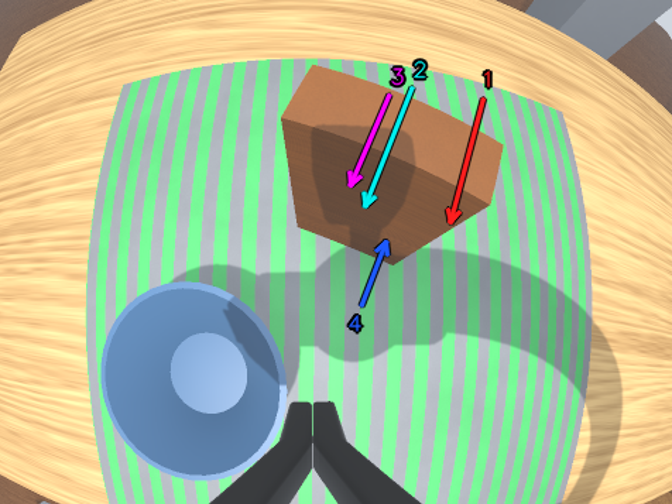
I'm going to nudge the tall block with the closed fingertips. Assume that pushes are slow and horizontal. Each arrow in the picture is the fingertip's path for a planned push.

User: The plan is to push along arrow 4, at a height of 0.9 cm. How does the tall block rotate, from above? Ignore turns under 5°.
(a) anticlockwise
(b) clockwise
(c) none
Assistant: a
